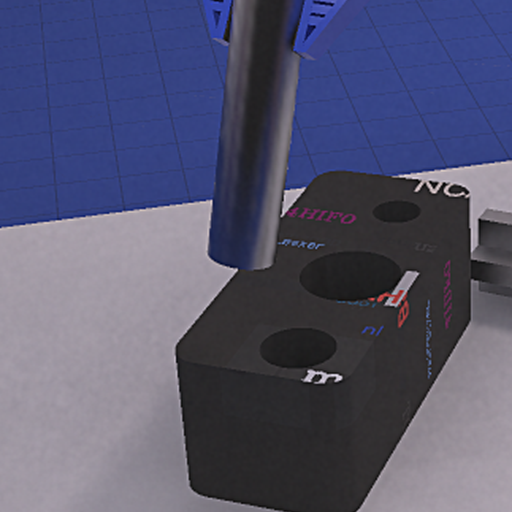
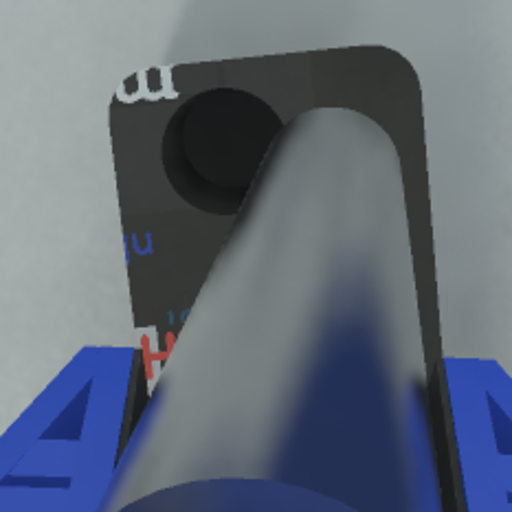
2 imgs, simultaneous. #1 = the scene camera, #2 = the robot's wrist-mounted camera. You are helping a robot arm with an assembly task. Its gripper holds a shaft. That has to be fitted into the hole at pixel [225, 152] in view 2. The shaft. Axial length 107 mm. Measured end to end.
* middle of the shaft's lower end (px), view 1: [241, 255]
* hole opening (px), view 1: [298, 347]
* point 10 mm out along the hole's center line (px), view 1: [296, 324]
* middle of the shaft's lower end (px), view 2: [331, 174]
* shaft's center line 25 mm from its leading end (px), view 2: [324, 218]
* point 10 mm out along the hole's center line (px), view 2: [222, 156]
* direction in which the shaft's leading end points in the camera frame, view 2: [0.12, -0.28, 0.95]
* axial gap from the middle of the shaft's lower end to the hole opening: 34 mm
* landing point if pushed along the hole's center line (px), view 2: [321, 156]
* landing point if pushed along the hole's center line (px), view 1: [248, 335]

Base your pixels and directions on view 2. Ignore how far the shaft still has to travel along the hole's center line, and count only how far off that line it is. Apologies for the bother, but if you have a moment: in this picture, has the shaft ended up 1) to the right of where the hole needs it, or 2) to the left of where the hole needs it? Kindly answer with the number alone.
1

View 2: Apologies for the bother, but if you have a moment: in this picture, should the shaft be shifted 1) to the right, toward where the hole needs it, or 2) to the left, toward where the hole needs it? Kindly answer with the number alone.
2

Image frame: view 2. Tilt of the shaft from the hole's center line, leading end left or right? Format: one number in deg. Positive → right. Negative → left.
6

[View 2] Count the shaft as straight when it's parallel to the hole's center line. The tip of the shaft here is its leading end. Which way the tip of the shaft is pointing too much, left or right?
It points too much to the right.

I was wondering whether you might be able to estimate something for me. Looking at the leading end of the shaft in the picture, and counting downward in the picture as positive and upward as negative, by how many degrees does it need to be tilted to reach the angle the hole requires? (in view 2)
+9°

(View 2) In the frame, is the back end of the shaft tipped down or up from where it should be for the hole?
down

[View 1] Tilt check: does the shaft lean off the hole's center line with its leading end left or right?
left
